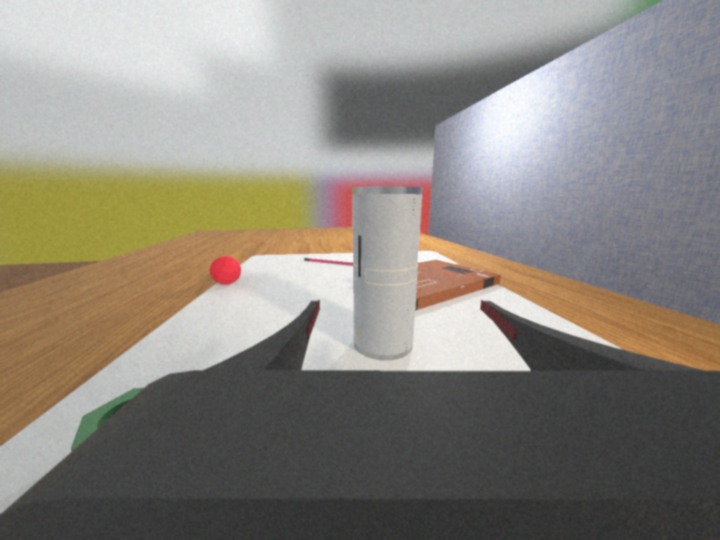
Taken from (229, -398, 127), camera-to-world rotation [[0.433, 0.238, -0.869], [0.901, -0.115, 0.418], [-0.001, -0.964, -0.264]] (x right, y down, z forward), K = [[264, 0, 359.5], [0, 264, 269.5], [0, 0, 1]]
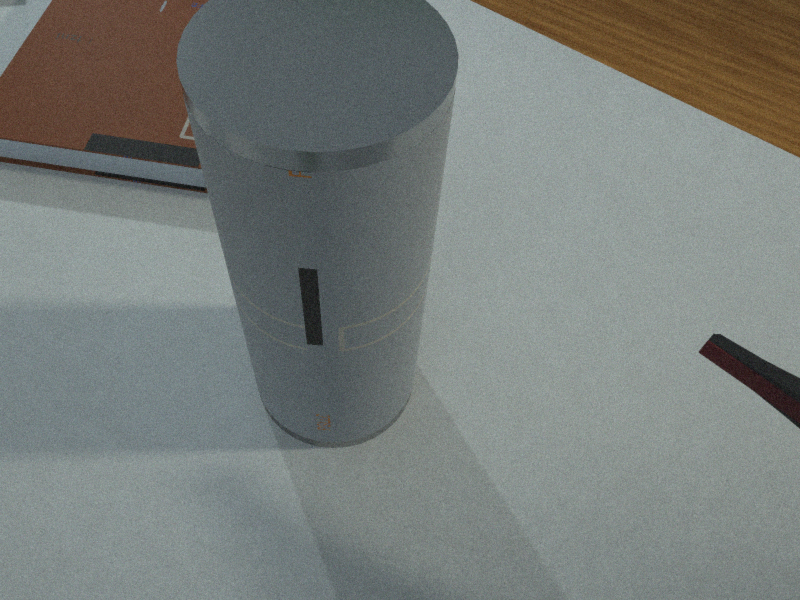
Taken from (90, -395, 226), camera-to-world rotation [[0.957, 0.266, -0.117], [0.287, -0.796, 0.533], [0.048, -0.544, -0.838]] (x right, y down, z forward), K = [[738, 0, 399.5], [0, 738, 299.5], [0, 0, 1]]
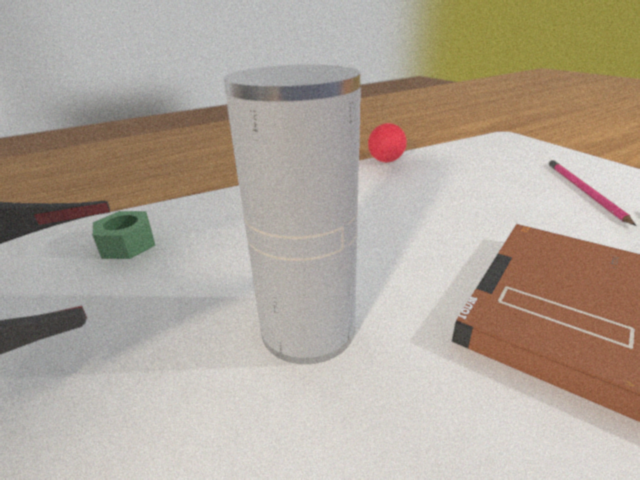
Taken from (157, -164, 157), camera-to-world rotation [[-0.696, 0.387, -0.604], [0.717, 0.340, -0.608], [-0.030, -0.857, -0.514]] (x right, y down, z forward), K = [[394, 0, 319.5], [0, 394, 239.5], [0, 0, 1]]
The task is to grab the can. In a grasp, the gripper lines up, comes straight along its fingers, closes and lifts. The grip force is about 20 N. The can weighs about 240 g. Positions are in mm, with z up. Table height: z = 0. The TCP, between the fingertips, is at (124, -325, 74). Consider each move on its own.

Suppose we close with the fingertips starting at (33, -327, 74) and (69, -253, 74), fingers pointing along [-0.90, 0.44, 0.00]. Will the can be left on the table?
No.

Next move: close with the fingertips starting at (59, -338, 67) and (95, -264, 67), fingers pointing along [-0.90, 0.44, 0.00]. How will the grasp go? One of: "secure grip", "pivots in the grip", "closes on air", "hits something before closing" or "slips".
closes on air

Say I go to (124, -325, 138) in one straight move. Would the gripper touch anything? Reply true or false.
false
